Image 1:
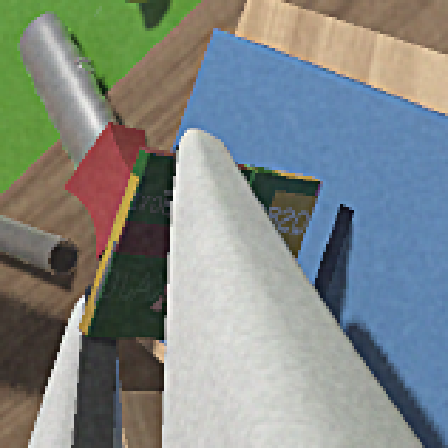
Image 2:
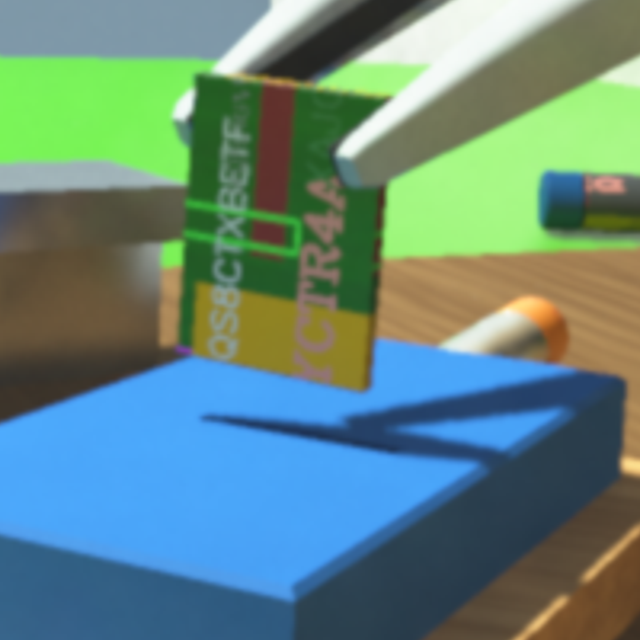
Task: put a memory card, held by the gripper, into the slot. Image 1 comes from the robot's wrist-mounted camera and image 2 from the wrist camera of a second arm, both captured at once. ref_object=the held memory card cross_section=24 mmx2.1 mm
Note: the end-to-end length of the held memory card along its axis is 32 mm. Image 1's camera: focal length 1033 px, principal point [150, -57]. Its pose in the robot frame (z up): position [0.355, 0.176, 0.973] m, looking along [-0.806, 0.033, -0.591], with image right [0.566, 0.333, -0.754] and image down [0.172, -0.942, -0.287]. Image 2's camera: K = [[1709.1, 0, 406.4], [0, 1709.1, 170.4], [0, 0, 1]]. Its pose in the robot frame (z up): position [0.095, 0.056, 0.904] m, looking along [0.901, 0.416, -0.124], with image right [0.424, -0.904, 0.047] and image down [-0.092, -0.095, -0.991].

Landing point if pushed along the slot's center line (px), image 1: [322, 264]
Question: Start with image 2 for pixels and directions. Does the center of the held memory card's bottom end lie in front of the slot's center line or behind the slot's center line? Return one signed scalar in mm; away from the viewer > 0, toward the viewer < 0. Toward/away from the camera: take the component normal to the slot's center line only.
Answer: 0.7
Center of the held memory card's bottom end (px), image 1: [291, 259]
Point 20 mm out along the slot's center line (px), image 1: [221, 274]
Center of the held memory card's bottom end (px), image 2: [271, 371]
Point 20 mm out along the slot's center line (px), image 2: [306, 255]
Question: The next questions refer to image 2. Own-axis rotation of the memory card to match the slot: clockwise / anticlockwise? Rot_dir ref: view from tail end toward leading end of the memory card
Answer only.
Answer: Anticlockwise
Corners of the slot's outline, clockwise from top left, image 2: [196, 418], [209, 413], [405, 448], [394, 454]
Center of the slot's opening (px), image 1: [319, 288]
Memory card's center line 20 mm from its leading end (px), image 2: [284, 192]
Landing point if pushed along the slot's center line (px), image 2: [269, 430]
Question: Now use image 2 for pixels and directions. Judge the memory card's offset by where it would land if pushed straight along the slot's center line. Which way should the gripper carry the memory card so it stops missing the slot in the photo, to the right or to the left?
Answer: It should carry it to the right.
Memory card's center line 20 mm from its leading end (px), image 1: [185, 248]
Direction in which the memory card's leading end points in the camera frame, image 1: [0.77, 0.25, 0.59]
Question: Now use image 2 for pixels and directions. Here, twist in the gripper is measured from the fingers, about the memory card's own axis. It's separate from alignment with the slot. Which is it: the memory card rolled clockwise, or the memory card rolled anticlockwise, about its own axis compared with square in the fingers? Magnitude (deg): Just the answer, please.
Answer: 19° anticlockwise
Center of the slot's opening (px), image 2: [298, 433]
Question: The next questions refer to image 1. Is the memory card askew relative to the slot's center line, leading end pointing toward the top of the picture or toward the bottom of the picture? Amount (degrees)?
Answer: 2° up
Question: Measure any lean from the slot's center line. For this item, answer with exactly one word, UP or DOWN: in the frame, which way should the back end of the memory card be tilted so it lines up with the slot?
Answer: UP
